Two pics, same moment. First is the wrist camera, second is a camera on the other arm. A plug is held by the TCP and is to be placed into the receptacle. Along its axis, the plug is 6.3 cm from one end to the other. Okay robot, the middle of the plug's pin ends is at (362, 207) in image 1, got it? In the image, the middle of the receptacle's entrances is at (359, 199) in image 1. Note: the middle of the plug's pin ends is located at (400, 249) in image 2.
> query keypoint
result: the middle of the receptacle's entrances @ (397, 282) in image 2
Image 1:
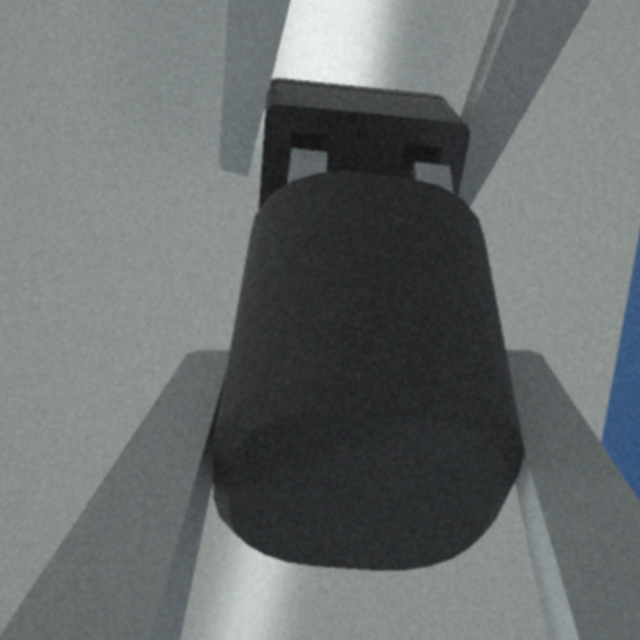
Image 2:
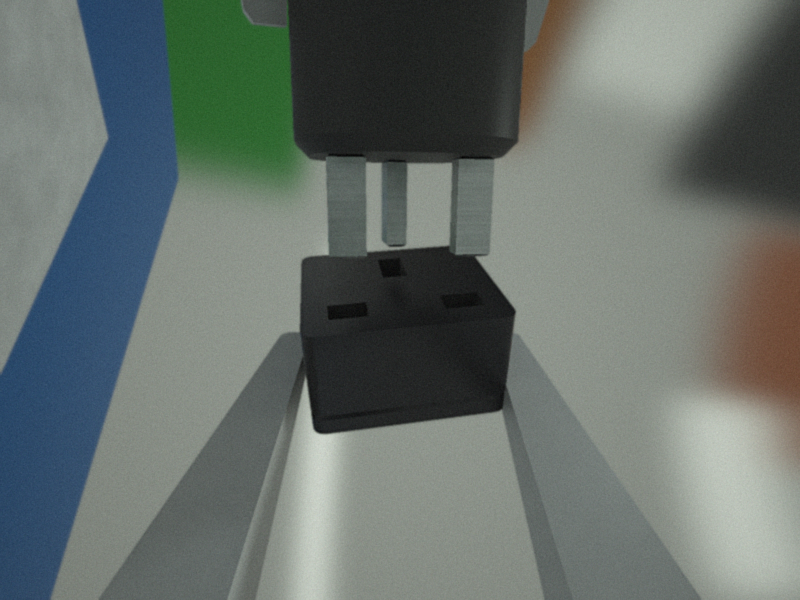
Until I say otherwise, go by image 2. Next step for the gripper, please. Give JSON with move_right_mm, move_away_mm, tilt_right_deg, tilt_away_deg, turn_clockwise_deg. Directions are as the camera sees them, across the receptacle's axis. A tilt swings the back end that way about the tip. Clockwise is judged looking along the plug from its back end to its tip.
{"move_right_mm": -0.6, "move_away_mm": 1.2, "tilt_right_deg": -1, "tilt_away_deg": -16, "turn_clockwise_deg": 1}
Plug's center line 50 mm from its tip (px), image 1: (362, 420)
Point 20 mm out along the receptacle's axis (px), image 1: (370, 240)
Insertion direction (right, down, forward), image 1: [-0.08, -0.49, 0.87]
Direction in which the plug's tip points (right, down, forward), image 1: [0.01, -0.69, 0.72]
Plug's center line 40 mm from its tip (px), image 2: (401, 23)
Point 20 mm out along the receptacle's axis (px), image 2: (396, 187)
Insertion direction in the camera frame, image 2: [0.01, 0.87, 0.49]
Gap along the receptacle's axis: 8 mm
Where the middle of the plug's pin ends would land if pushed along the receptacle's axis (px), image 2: (400, 285)
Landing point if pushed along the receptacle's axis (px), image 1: (358, 192)
